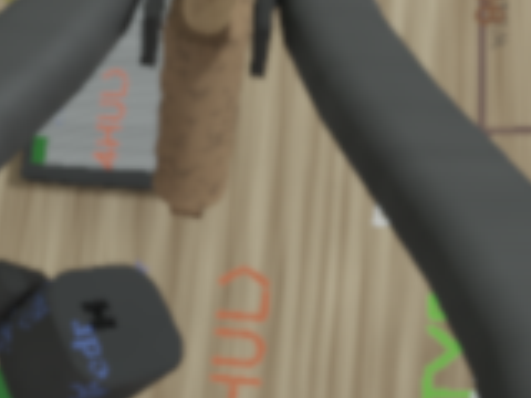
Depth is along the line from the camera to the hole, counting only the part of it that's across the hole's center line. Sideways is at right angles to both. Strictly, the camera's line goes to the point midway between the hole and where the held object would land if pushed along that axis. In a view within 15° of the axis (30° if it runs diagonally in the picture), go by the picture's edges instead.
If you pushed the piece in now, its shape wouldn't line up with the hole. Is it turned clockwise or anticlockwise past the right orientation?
It's turned clockwise past it.
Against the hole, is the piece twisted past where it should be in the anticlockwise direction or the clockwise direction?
clockwise
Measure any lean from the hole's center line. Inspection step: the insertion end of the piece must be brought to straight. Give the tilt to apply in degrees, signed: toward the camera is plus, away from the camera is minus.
21.3°
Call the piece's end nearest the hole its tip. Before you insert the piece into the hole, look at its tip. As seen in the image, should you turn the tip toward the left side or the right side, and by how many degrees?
The left side, 21.6 degrees
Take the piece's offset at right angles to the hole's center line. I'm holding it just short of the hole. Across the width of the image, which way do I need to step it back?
To the right.
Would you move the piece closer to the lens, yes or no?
Yes
